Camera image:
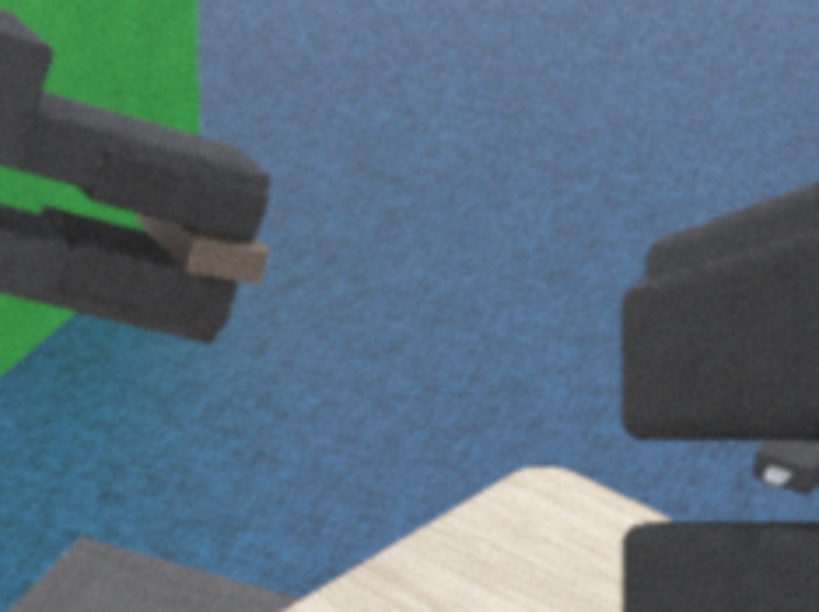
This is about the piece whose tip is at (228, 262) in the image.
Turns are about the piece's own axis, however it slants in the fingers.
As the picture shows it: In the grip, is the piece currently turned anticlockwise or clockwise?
Anticlockwise
